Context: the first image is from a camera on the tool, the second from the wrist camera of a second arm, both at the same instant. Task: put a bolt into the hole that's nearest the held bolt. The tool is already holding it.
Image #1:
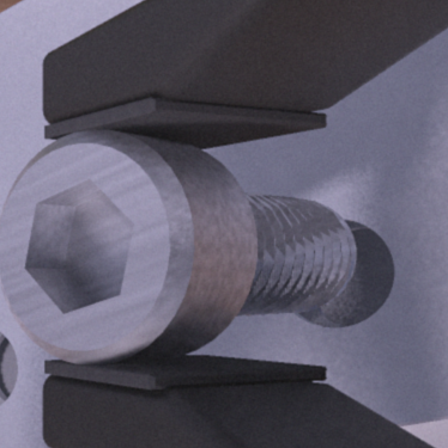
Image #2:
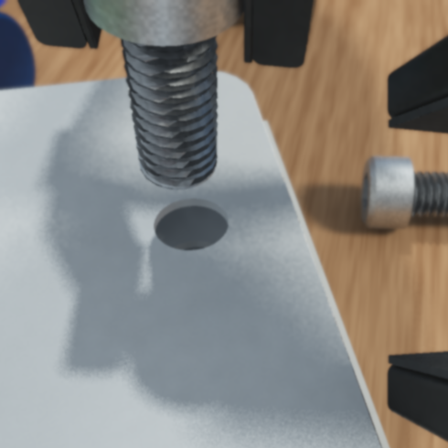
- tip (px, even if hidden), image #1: (298, 255)
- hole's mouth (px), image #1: (332, 273)
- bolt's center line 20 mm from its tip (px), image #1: (223, 253)
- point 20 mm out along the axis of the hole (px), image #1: (285, 264)
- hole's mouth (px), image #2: (191, 223)
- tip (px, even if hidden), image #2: (178, 163)
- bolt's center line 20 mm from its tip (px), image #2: (172, 81)
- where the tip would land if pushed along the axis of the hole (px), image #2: (185, 221)
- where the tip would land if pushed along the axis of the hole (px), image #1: (336, 263)
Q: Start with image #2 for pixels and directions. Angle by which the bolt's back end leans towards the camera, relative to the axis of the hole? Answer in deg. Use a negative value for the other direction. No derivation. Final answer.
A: +7
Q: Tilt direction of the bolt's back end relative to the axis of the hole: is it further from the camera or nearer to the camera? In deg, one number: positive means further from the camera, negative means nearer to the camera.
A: -7
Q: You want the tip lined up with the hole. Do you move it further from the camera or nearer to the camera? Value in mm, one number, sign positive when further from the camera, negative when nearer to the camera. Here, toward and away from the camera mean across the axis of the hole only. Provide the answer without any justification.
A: -0.8
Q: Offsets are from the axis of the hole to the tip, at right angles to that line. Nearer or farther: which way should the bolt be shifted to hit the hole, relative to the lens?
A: Nearer
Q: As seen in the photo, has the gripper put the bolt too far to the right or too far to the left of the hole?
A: It has put it too far to the left.
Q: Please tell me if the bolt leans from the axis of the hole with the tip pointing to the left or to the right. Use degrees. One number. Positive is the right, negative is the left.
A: -1
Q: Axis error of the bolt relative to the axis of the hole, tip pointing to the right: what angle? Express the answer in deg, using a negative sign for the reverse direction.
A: -1
